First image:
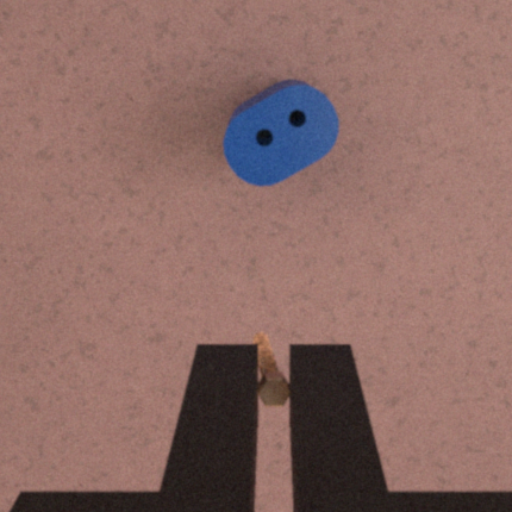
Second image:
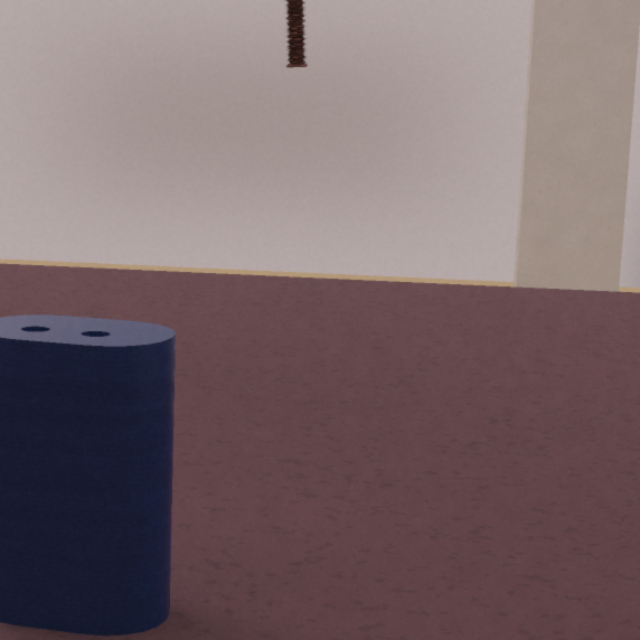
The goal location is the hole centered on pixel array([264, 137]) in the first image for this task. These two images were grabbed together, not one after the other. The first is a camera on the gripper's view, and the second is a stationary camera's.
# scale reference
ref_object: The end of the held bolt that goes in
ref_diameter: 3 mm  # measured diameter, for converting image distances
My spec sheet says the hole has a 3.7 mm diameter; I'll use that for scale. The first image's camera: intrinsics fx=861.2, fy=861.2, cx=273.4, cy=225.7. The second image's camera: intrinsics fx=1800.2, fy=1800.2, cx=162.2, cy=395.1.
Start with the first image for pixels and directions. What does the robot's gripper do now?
Swing the held bolt's tail end 4° to the left, pivoting on its tip. Move the held bolt 1.2 mm to the right and 33.7 mm toward the top of the picture. Then push it straight in.
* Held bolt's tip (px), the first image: (260, 339)
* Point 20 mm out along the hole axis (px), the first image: (266, 148)
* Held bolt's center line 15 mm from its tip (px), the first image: (268, 368)
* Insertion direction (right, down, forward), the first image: [-0.03, -0.20, 0.98]
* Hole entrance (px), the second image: (95, 333)
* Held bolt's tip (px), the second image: (296, 67)
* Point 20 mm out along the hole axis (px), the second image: (97, 173)
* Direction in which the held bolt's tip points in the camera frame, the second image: [0.04, 0.98, 0.18]
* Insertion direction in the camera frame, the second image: [-0.02, 0.97, 0.23]
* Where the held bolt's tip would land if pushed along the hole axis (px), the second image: (288, 305)
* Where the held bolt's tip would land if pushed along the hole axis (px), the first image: (259, 291)
